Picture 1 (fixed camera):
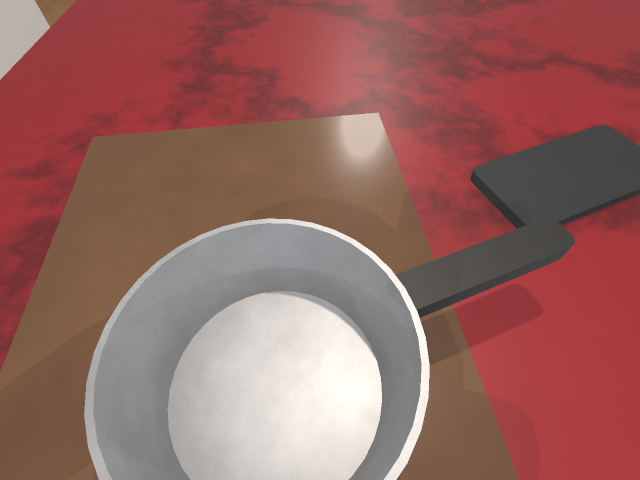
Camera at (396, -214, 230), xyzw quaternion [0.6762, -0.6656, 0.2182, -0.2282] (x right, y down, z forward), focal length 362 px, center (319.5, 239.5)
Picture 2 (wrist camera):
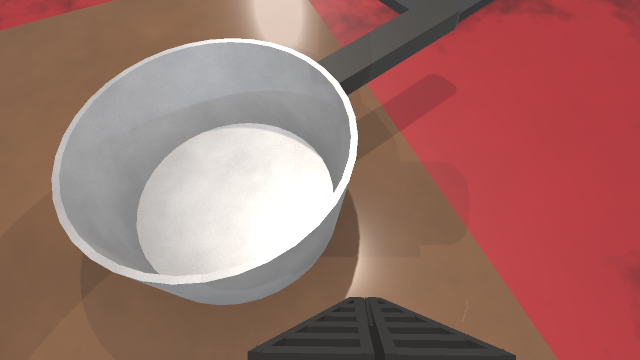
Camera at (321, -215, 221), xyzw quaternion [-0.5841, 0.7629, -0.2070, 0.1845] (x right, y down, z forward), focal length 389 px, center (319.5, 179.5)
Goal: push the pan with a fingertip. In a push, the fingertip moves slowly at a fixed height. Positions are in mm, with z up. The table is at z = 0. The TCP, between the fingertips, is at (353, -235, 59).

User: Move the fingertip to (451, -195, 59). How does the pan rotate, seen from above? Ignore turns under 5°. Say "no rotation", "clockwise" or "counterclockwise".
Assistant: no rotation
